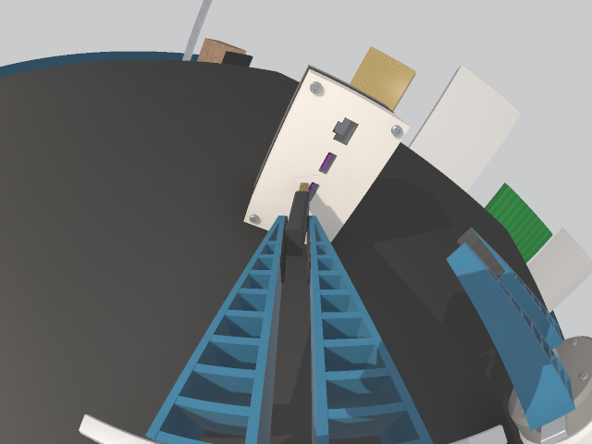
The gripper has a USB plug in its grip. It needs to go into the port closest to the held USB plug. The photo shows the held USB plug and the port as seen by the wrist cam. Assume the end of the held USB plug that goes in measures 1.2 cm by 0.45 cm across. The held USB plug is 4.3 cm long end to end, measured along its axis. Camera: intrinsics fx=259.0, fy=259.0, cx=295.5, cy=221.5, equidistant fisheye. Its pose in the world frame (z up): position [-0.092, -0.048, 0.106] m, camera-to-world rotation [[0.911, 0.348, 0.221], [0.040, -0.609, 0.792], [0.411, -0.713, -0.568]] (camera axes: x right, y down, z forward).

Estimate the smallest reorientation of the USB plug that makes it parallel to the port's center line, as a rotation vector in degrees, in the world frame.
[-2, 0, 5]

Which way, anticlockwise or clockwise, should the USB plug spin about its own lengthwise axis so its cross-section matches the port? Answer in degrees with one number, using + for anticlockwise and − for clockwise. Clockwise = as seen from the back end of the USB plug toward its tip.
-25

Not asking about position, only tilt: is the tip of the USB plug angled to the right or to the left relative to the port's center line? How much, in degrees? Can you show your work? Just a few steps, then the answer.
Tip at (304, 191)
30 mm back along its center line: (298, 224)
If it were straight, that would be at (303, 224)
The difference has a component of 5.6 px to the left
At about 2.13 px/mm, that's 5.6 / 2.13 = 2.6 mm
Its back end leans asin(2.6 / 30) = 5° that way, so its tip points to the right
=> right, 5°

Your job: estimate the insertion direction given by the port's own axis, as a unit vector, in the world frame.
[0.00, 1.00, 0.00]

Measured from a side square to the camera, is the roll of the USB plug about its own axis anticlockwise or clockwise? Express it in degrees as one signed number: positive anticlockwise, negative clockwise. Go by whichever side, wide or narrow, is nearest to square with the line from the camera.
+9

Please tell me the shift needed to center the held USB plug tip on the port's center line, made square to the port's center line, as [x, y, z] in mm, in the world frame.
[3.5, 0.0, 1.3]

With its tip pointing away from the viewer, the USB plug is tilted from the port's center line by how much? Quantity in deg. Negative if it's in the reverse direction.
0

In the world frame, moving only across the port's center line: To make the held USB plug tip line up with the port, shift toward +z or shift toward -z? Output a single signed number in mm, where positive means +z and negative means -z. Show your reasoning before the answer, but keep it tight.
Move to the right ≈ 3.7 mm, along [0.90, 0.00, 0.43]
Move away from the viewer ≈ 0.4 mm, along [0.43, 0.00, -0.90]
z: 3.7 × 0.43 + 0.4 × -0.9 = 1.2 mm
=> +1.2

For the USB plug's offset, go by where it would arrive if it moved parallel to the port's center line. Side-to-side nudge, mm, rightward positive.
3.7 mm

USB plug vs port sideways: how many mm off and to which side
3.7 mm, left

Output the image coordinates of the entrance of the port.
(311, 192)

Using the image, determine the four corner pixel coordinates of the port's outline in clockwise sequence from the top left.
(312, 181), (320, 185), (310, 202), (302, 198)

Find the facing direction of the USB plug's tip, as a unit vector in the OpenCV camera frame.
[0.13, -0.61, 0.78]

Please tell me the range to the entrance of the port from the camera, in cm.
14.7 cm

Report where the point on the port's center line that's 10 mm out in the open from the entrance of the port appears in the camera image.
(311, 201)

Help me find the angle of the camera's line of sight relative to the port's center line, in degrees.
31°

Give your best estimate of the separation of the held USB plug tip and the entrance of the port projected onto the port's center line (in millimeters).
0.3 mm

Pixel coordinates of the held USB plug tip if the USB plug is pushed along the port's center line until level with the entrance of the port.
(304, 191)

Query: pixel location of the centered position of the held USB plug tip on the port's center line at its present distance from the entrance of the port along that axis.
(311, 192)
